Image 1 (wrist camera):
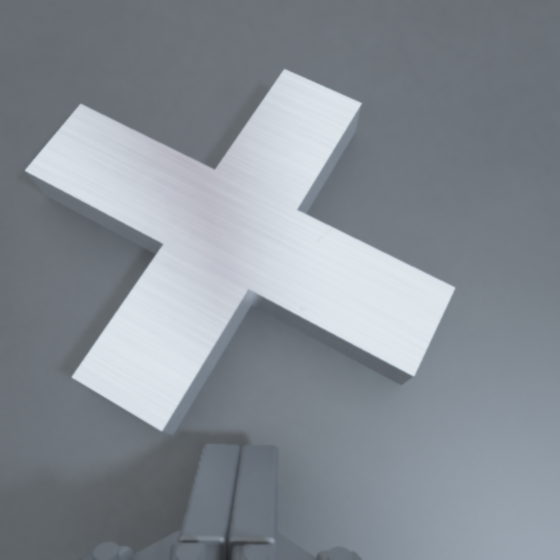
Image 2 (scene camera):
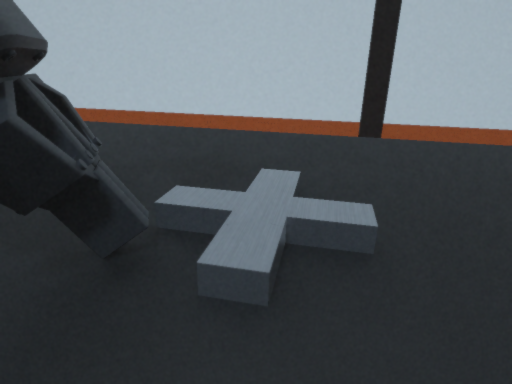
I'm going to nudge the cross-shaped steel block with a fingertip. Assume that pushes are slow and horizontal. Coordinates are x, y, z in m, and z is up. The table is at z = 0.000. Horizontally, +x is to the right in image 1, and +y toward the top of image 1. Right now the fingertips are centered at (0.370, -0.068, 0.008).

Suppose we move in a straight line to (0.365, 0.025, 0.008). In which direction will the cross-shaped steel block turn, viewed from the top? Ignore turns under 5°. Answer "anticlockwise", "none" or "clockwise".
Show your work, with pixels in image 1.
The push goes from (241, 489) to (231, 181).
In image 1, it goes mostly up.
The center of mass is at (233, 237).
The push's line passes through the center of mass.
Pushing up, through the center of mass, slides it with almost no turn.
Answer: none
